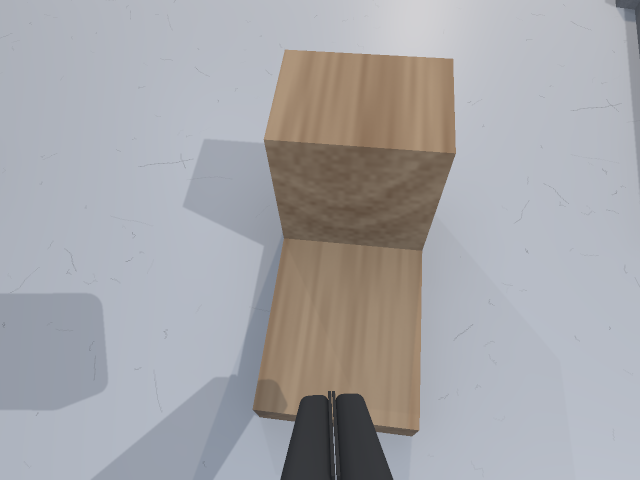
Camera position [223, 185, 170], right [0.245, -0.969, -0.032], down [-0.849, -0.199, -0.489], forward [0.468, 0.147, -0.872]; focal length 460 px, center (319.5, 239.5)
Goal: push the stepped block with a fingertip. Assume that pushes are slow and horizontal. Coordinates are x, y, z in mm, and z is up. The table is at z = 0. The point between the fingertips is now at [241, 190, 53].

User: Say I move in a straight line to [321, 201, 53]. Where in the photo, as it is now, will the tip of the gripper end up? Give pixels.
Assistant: [357, 150]

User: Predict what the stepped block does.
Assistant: It slides along with almost no turn.

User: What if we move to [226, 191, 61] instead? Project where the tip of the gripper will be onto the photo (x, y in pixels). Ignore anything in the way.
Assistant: [310, 474]

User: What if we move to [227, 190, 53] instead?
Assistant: [318, 470]
